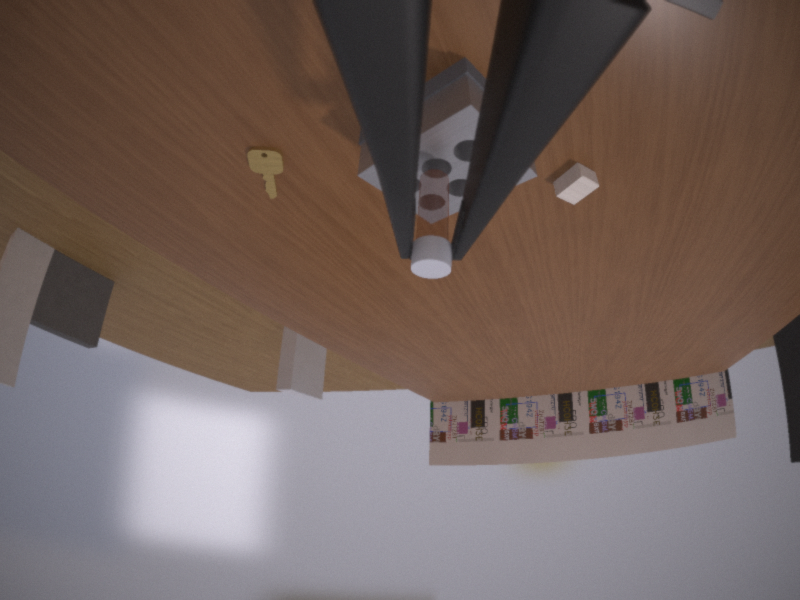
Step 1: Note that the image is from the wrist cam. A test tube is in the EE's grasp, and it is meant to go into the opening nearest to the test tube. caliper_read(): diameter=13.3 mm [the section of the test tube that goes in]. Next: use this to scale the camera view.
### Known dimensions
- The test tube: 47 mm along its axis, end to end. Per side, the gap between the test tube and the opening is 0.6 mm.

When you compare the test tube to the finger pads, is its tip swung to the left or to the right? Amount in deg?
right, 3°
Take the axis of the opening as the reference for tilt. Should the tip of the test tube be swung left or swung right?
It should be swung left.
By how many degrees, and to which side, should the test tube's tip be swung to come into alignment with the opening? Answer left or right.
2 degrees, left
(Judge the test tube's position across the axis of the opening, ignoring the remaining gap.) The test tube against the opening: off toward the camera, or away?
toward the camera
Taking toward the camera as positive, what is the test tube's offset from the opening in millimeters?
2.9 mm
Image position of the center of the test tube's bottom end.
(434, 178)
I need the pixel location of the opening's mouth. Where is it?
(436, 168)
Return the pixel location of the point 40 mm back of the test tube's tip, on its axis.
(431, 253)
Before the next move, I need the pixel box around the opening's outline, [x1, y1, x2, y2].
[421, 158, 451, 178]
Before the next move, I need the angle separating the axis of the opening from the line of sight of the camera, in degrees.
48°
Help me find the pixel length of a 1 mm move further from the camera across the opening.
1.4
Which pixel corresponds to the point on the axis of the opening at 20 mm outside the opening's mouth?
(437, 201)
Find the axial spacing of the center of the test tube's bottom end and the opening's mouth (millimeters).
8.4 mm
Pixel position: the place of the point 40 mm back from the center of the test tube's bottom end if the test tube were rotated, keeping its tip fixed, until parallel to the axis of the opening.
(435, 253)
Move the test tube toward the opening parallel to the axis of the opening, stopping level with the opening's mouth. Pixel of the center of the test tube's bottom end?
(434, 164)
